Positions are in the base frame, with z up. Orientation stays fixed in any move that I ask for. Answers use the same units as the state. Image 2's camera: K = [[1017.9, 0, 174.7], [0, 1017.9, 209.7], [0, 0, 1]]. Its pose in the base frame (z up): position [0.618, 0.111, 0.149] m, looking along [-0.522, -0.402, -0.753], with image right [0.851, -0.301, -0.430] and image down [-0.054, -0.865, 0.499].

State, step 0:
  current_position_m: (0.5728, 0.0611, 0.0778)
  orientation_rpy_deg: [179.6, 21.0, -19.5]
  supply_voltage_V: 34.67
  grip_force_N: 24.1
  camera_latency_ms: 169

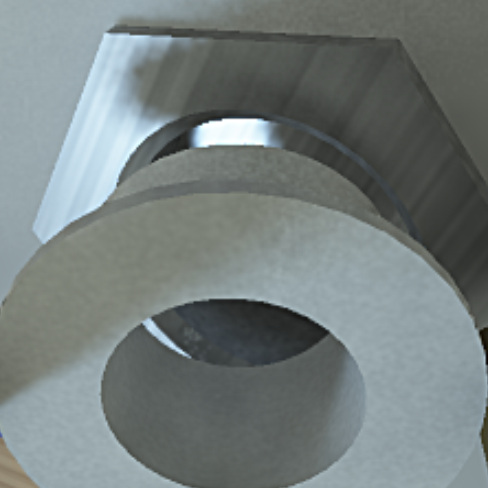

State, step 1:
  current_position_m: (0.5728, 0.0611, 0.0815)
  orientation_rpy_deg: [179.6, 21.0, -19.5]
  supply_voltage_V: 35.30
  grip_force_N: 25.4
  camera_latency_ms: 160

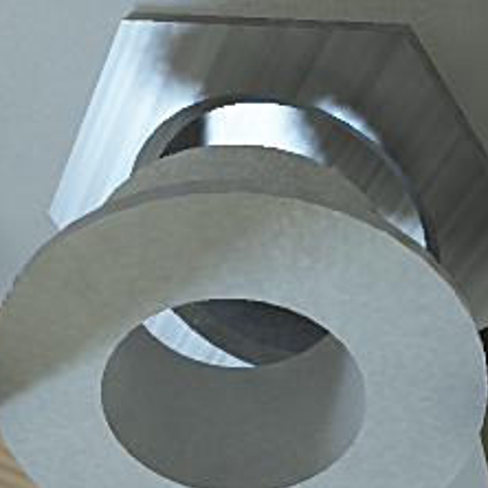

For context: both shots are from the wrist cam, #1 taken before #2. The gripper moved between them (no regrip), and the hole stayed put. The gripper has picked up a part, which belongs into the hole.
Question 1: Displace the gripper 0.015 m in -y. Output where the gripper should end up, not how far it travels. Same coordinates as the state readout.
(0.5728, 0.0461, 0.0815)
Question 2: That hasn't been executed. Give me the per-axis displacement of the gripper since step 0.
(0.0000, 0.0000, 0.0037)
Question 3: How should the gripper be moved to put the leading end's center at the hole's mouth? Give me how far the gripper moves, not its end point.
(-0.0008, -0.0023, -0.0105)
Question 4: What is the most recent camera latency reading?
160 ms
